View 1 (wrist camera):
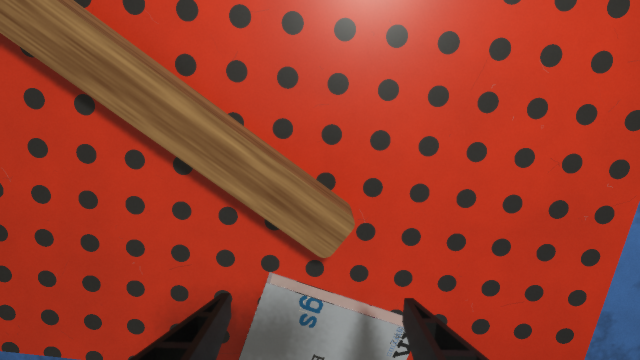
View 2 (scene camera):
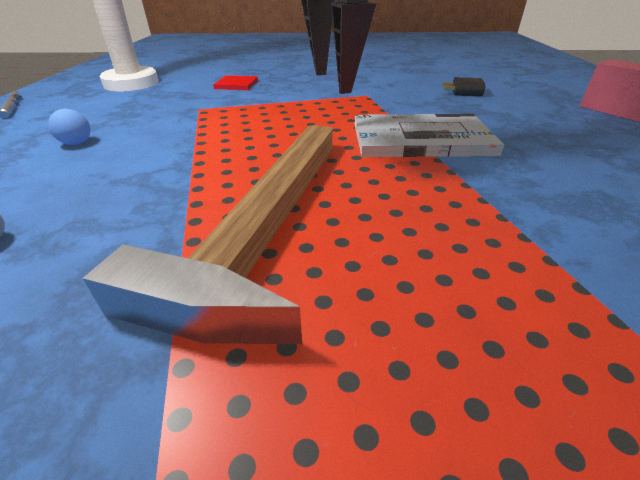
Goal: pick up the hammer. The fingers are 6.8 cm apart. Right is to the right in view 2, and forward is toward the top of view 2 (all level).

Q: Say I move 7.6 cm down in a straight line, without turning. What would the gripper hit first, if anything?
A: The table
